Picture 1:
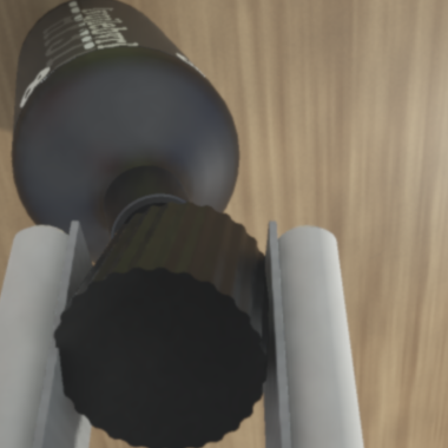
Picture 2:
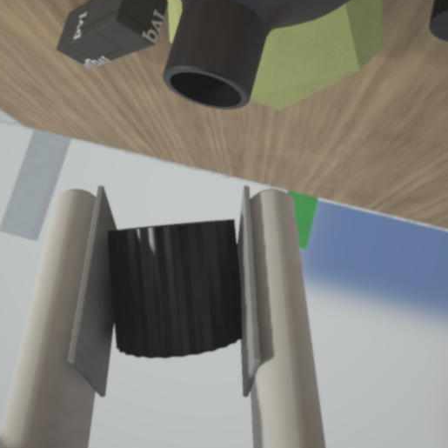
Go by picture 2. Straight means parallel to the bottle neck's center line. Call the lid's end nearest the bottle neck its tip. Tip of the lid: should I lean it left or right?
Right.
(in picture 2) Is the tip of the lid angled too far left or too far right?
Too far left
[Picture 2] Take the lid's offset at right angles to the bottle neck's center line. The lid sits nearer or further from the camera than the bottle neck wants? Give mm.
Further, 4.6 mm.
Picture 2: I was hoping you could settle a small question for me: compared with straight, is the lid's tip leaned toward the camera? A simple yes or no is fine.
Yes
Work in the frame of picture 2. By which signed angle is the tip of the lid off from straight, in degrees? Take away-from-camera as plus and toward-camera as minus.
-5.5°
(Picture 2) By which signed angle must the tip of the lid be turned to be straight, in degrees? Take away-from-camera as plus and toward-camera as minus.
+5.5°
